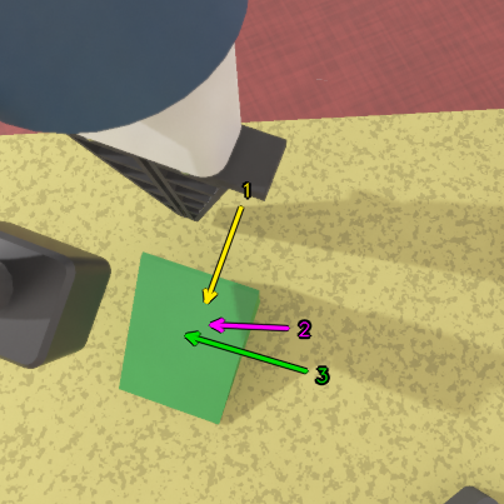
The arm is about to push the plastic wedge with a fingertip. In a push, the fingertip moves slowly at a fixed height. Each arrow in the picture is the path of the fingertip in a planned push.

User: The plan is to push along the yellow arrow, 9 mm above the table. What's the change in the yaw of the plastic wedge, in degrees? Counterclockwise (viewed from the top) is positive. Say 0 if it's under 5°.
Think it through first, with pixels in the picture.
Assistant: The push goes from (241, 207) to (206, 301).
In the picture, it goes mostly down.
The center of mass is at (193, 325).
The push's line passes through the center of mass.
Pushing down, through the center of mass, slides it with almost no turn.
Answer: 0
